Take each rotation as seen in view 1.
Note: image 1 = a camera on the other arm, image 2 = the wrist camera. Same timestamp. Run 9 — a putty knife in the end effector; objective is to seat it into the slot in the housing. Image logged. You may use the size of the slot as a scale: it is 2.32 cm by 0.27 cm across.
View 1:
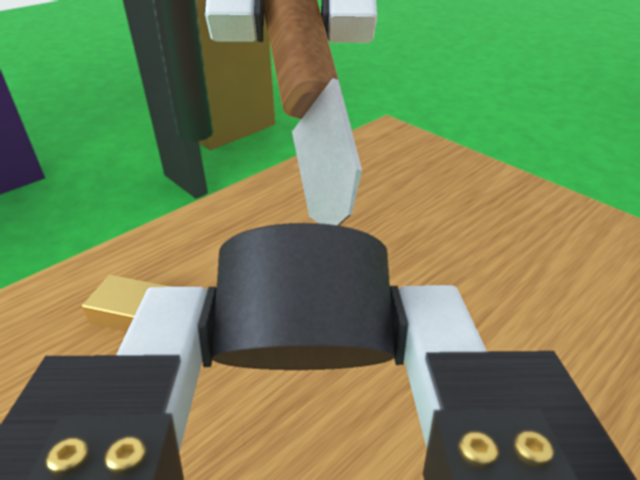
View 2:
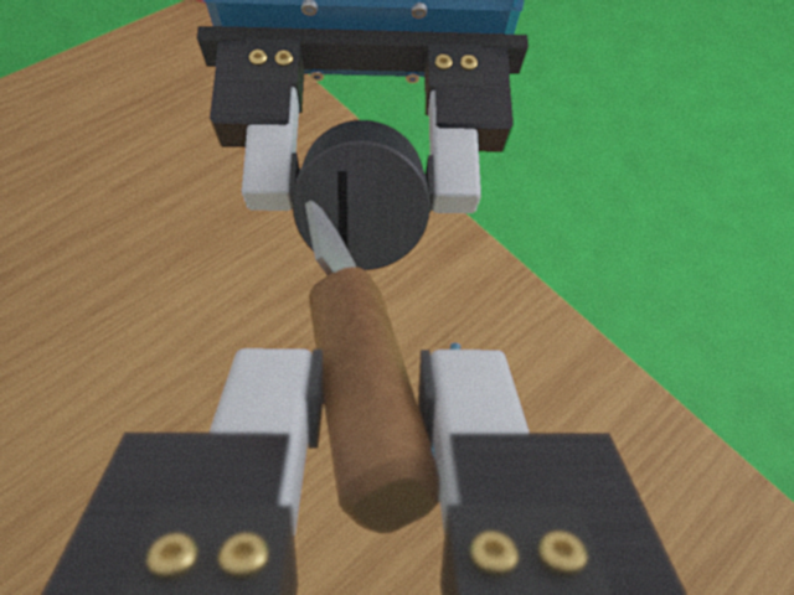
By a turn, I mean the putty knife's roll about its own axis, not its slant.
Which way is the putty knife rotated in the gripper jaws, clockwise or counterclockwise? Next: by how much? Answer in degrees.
Clockwise, 29 degrees
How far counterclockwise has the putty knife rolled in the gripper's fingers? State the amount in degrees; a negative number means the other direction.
-29
